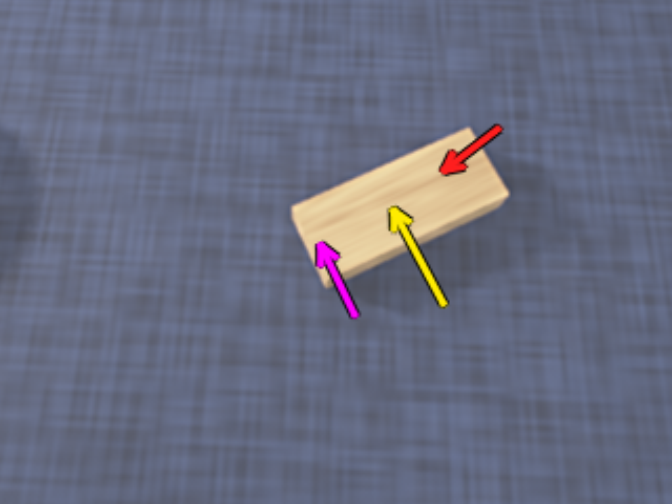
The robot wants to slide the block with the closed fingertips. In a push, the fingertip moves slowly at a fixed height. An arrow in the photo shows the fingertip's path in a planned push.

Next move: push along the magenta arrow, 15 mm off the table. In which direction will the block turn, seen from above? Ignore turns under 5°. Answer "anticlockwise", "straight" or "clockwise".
clockwise

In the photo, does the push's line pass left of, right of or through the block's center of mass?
Left of it

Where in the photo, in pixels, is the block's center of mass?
(398, 207)

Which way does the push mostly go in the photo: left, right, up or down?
up

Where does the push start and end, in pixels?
From (354, 315) to (321, 245)
